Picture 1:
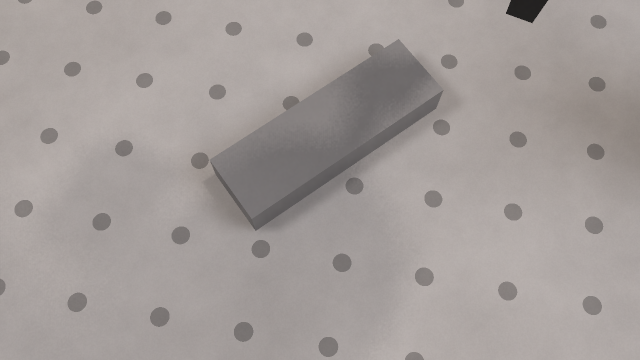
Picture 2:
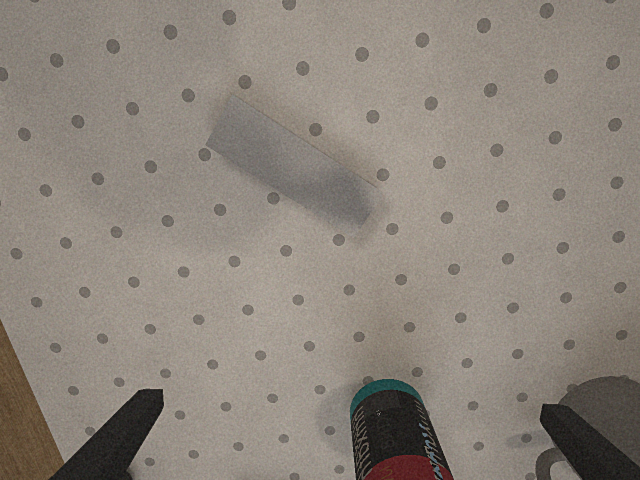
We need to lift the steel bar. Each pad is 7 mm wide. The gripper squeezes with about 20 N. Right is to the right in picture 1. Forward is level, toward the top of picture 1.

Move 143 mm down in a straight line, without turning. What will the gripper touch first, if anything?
Nothing
